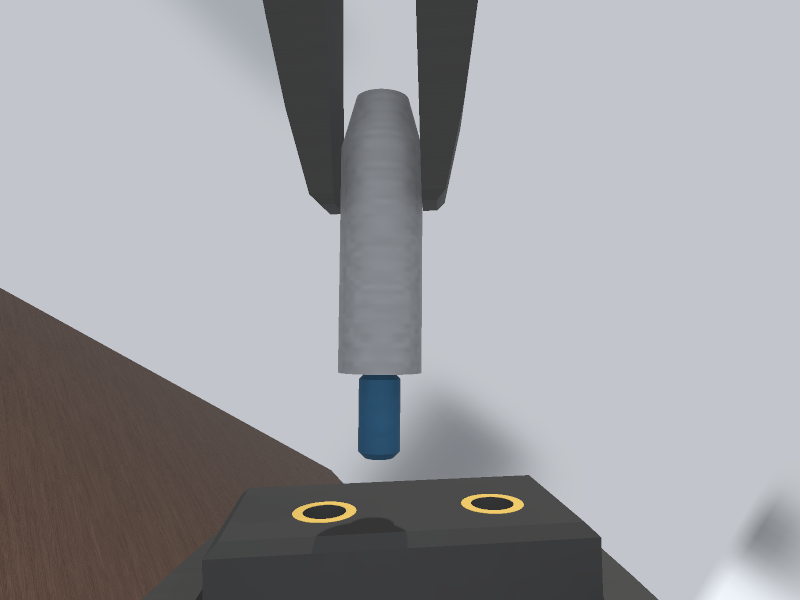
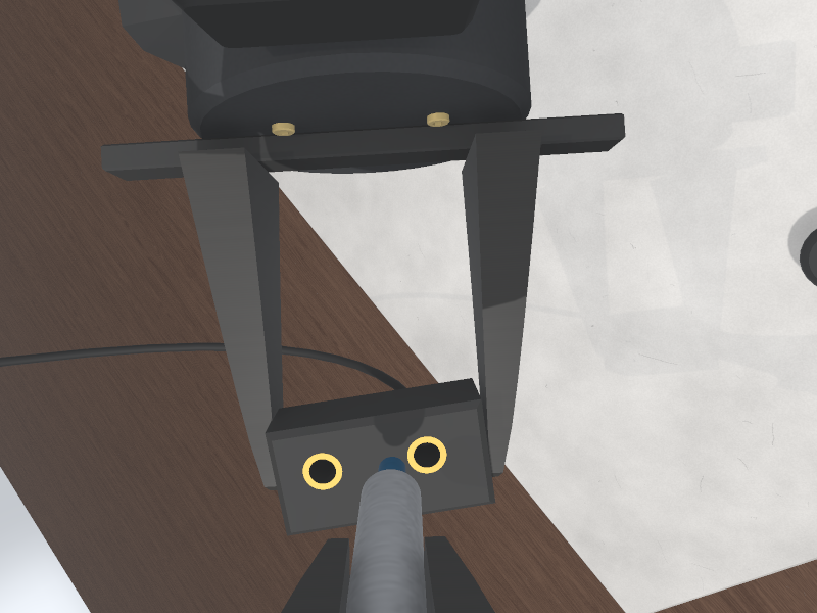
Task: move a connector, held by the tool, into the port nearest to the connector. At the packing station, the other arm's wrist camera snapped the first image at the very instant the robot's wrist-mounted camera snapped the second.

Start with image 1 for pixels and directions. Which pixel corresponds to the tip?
(378, 457)
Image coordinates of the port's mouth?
(324, 511)
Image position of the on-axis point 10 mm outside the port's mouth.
(323, 436)
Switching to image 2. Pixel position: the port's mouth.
(427, 455)
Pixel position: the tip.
(392, 467)
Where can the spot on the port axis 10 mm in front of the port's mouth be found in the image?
(430, 477)
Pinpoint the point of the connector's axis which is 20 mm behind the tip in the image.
(389, 525)
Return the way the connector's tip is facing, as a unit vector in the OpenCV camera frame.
[-0.01, -0.23, 0.97]
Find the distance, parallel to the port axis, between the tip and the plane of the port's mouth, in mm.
7 mm
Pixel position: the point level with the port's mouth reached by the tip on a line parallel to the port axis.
(392, 451)
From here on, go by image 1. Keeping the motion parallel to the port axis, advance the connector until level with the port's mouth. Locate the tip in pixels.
(379, 514)
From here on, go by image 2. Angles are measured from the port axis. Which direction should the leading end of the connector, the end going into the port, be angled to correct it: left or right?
left
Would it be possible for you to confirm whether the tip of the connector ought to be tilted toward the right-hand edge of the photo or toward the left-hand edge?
It ought to be tilted toward the left-hand edge.
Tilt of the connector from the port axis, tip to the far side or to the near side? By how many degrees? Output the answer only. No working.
2 degrees to the near side
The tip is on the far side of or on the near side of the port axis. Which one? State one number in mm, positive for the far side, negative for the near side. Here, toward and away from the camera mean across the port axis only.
-2
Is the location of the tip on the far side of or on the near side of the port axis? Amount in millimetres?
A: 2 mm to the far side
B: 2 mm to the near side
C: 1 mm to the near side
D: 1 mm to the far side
B
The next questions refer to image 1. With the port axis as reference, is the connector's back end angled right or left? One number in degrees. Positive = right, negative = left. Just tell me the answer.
2
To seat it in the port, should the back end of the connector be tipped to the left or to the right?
left
